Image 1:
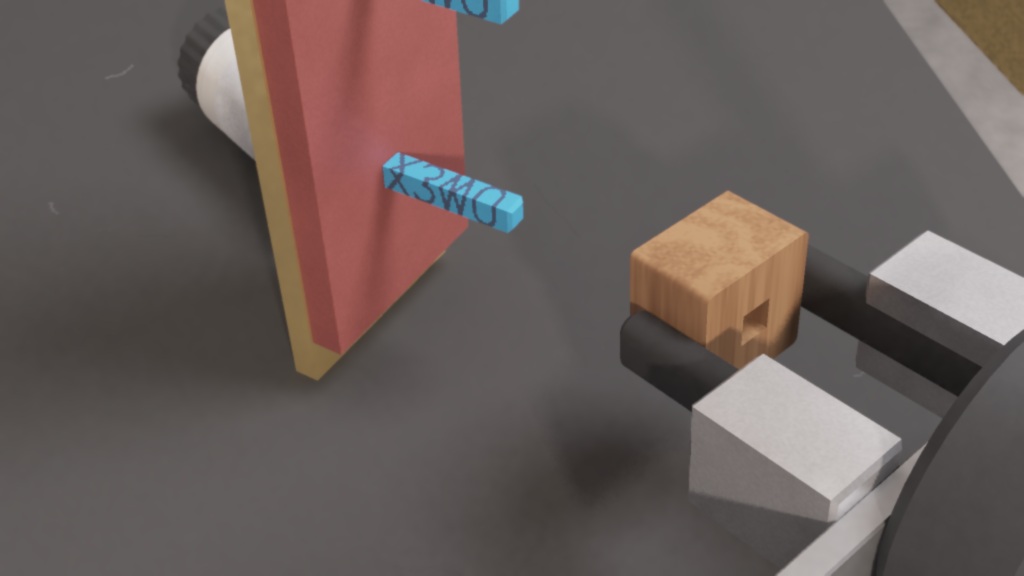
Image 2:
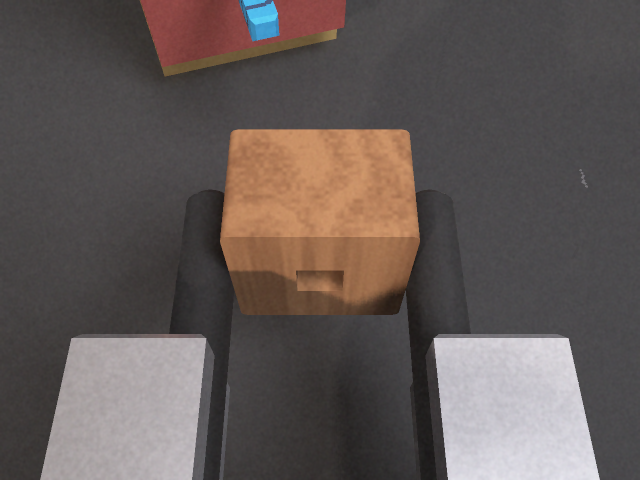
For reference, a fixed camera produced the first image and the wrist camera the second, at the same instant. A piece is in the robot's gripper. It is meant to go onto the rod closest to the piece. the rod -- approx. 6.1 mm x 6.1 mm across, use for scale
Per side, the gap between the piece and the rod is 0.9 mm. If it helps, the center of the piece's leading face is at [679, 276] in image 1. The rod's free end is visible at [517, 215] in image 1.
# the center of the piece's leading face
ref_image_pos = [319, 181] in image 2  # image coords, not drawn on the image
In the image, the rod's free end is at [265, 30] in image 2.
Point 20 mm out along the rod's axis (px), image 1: [596, 244]
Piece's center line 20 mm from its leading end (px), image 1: [752, 320]
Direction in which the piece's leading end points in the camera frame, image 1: [-0.67, -0.45, 0.60]
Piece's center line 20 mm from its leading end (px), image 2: [319, 277]
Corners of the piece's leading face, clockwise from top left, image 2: [229, 128], [410, 128], [391, 222], [248, 222]
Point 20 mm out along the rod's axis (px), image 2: [291, 100]
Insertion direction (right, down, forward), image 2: [-0.29, -0.85, 0.43]
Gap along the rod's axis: 39.7 mm
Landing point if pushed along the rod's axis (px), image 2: [266, 32]
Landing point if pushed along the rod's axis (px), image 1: [517, 217]
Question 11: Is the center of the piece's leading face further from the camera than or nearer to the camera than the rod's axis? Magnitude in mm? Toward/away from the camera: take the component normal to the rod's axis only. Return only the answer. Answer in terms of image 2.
Further, 0.4 mm
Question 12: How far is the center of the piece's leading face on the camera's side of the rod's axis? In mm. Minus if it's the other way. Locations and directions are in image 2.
-0.4
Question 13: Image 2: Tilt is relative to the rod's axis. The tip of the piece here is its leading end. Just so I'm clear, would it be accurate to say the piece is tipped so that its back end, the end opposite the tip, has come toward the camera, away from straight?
Yes
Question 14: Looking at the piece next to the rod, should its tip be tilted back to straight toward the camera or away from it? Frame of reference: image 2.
Its tip should be tilted back toward the camera.
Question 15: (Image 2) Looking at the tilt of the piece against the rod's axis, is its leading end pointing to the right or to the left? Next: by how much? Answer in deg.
Right, 16 deg
